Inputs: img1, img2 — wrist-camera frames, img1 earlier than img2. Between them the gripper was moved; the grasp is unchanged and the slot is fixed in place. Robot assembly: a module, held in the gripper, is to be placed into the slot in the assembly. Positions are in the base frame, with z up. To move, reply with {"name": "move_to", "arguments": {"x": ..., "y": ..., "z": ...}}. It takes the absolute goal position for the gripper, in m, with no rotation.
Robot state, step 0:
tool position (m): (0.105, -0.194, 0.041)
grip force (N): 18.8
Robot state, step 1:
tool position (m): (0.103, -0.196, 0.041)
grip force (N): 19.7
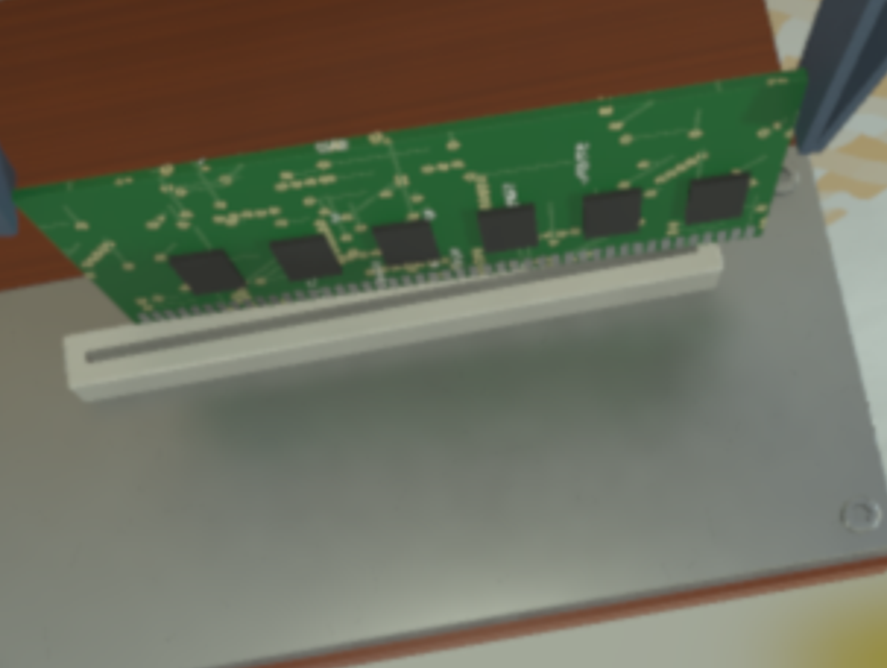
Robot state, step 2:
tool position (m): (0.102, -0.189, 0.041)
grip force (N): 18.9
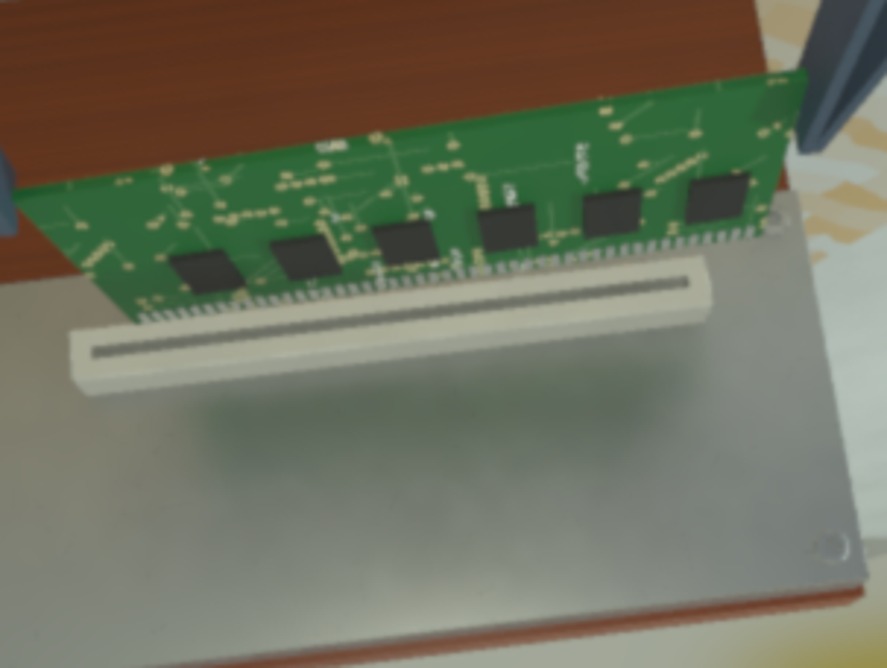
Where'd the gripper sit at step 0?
(0.105, -0.194, 0.041)
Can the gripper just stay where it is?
{"name": "move_to", "arguments": {"x": 0.102, "y": -0.189, "z": 0.041}}
